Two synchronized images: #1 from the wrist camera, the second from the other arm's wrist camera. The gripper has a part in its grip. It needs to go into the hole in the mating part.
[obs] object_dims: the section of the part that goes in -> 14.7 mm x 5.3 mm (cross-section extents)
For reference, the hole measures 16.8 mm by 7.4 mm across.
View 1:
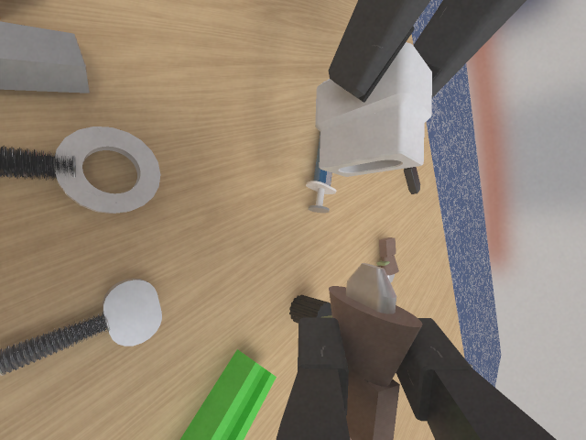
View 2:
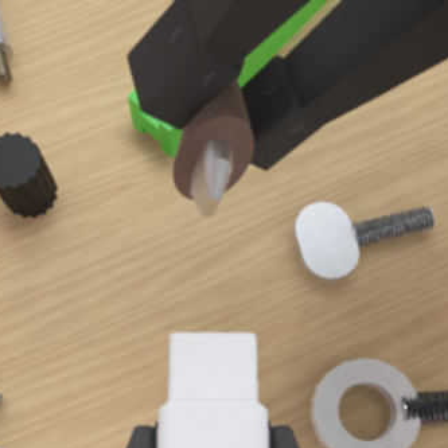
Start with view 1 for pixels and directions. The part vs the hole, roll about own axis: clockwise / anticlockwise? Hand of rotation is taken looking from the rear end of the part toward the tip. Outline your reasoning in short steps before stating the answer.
Across its tip, its midline runs from (363, 263) to (382, 269)
Matched to the hole, that would run from (361, 263) to (384, 268)
So it's rolled about 15° anticlockwise
Answer: Anticlockwise

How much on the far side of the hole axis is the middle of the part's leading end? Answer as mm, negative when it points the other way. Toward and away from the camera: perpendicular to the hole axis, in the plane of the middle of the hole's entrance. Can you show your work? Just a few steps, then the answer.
View 1: tip at (372, 265), hole at (368, 167)
View 2: tip at (210, 208), hole at (212, 348)
Let g be the gap along the axis, d the offset away from view 1's camera, and s the offset to the right in view 1
s ≈ 1.7 mm
In view 1 it looks 24.7 mm out along the axis: 0.97 g + 0.24 d = 24.7
In view 2 it looks -0.4 mm across the axis (right is positive): -0.88 d - 0.48 s = -0.4
Solving: g = 25.6 mm, d = -0.5 mm
Answer: -0.5

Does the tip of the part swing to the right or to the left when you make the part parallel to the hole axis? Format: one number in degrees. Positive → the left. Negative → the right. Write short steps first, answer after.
Tip at (372, 265)
30 mm back along its center line: (358, 381)
If it were straight, that would be at (369, 385)
The difference has a component of 11.0 px to the left
At about 4.19 px/mm, that's 11.0 / 4.19 = 2.6 mm
Its rear end leans asin(2.6 / 30) = 5° that way, so its tip points to the right
Answer: +5

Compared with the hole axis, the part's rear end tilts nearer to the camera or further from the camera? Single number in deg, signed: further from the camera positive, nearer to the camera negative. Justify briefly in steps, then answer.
If it were straight, the part would be seen about 97° from end-on
It's seen about 99° from end-on
Its rear end leans 99 - 97 = 2° further from the camera, so its tip points nearer to the camera
Answer: +2

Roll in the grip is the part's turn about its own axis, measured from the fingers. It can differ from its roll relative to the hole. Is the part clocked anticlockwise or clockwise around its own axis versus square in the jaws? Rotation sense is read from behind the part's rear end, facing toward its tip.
Clockwise

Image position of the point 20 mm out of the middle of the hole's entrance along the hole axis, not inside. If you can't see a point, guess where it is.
(366, 243)

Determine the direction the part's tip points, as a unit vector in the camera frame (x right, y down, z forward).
[0.11, -0.99, -0.01]

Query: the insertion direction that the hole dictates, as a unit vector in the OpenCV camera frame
[0.04, -1.00, 0.04]

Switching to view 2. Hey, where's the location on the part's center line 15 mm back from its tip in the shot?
(212, 137)

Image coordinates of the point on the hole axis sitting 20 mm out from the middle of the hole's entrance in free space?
(212, 240)

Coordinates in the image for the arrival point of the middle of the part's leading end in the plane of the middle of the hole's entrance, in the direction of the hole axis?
(210, 346)

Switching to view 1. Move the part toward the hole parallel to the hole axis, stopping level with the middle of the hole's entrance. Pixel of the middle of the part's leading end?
(375, 166)
